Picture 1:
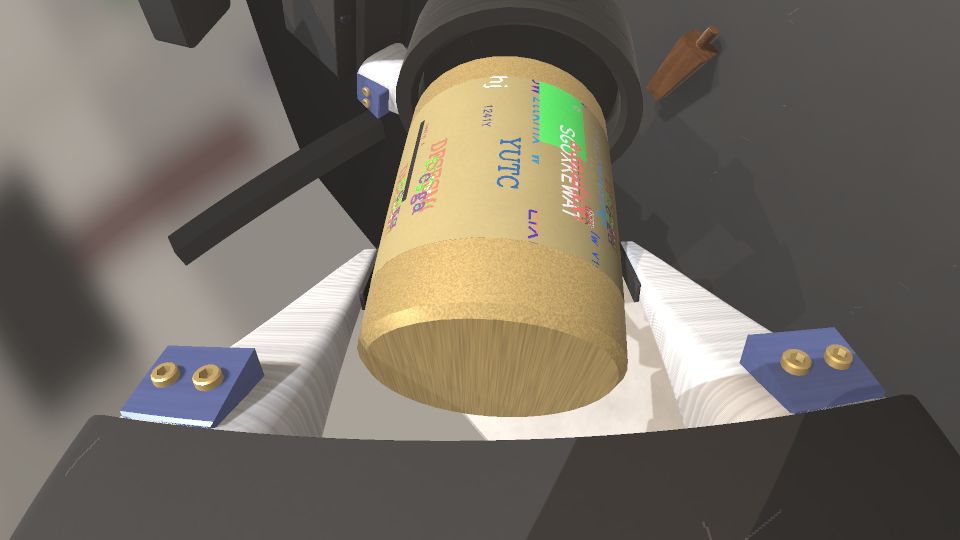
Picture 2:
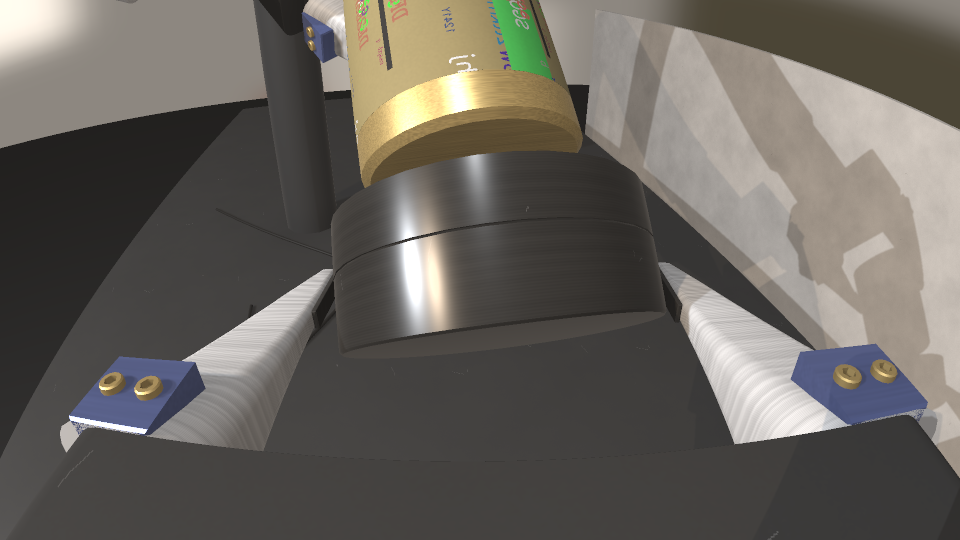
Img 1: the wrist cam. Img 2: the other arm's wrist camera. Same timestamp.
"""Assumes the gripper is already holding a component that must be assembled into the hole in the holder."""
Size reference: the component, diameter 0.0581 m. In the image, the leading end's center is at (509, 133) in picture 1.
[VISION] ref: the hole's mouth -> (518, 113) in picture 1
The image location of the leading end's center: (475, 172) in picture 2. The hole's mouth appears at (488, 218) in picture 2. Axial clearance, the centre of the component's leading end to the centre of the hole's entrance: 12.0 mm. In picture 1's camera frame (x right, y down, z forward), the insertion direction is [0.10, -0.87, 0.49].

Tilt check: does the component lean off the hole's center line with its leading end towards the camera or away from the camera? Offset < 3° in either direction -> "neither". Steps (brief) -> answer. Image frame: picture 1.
Leading end at (509, 133)
50 mm back along its center line: (499, 272)
If it were straight, that would be at (495, 279)
The difference has a component of 7.2 px towards the camera
At about 1.99 px/mm, that's 7.2 / 1.99 = 3.6 mm
Its rear end leans asin(3.6 / 50) = 4° that way, so its leading end points away from the camera
=> away

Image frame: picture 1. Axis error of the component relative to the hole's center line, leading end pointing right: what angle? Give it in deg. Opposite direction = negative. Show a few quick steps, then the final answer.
Leading end at (509, 133)
50 mm back along its center line: (499, 272)
If it were straight, that would be at (495, 279)
The difference has a component of 3.3 px right
At about 4.13 px/mm, that's 3.3 / 4.13 = 0.8 mm
Its rear end leans asin(0.8 / 50) = 1° that way, so its leading end points left
=> -1

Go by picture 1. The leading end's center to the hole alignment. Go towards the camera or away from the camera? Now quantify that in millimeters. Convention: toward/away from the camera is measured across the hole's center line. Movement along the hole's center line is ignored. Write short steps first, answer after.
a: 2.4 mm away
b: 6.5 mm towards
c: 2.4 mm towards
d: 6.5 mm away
Picture 1: leading end at (509, 133), hole at (518, 113)
Picture 2: leading end at (475, 172), hole at (488, 218)
Let g be the gap along the axis, d the offset away from picture 1's camera, and s the offset to the right in picture 1
s ≈ -2.4 mm
In picture 1 it looks 6.4 mm out along the axis: 0.68 g + 0.73 d + 0.01 s = 6.4
In picture 2 it looks 12.3 mm out along the axis: 0.95 g - 0.06 d - 0.29 s = 12.3
Solving: g = 12.1 mm, d = -2.4 mm
=> a
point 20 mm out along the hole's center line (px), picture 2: (478, 147)
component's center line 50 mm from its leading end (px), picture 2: (443, 24)
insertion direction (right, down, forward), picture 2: [0.12, 0.97, -0.20]
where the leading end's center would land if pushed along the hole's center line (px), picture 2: (480, 215)
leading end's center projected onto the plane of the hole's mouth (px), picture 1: (511, 107)

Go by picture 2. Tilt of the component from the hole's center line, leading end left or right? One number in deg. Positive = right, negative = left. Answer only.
+4

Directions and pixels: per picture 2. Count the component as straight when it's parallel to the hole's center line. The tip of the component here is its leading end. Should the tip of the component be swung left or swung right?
It should be swung left.
